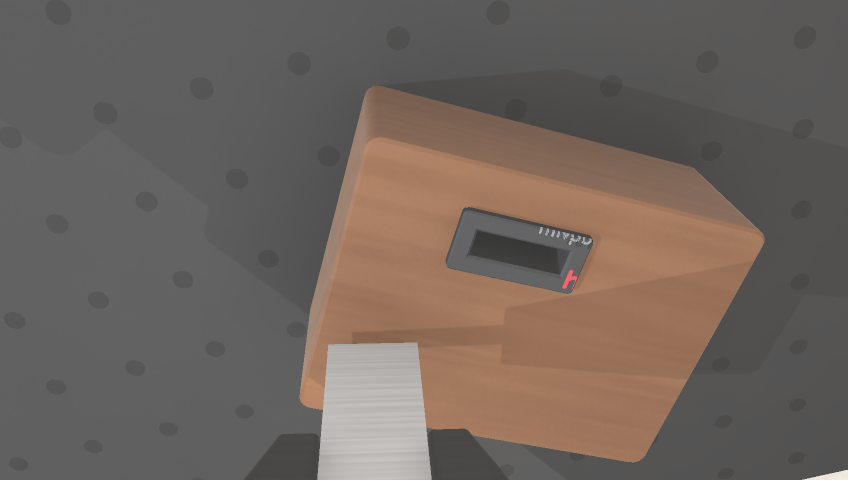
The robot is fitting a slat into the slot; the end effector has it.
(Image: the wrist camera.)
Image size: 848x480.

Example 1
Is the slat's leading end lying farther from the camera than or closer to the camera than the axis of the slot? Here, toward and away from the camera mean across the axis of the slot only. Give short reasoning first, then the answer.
Tip at (373, 351), slot at (520, 254)
Gap along the axis ≈ 2.2 mm
Pushed straight in, it lands at (373, 345)
Its miss has a component of 64.6 px farther from the camera
Scale that way ≈ 3.56 px/mm
Offset = 64.6 / 3.56 = 18.1 mm
Answer: farther
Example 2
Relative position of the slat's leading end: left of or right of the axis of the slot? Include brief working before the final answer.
Tip at (373, 351), slot at (520, 254)
Gap along the axis ≈ 2.2 mm
Pushed straight in, it lands at (373, 345)
Its miss has a component of 160.8 px left
Scale that way ≈ 4.24 px/mm
Offset = 160.8 / 4.24 = 37.9 mm
Answer: left
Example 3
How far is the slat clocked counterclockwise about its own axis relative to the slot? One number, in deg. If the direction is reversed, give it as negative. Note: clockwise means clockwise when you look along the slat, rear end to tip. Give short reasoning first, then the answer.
Across its tip, its midline runs from (328, 352) to (417, 350)
Matched to the slot, that would run from (329, 343) to (415, 359)
So it's rolled about 15° counterclockwise
Answer: 15
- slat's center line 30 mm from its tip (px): (374, 440)
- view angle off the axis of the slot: 31 degrees
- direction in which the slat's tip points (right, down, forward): [-0.07, -0.46, 0.88]
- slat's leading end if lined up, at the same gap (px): (522, 259)
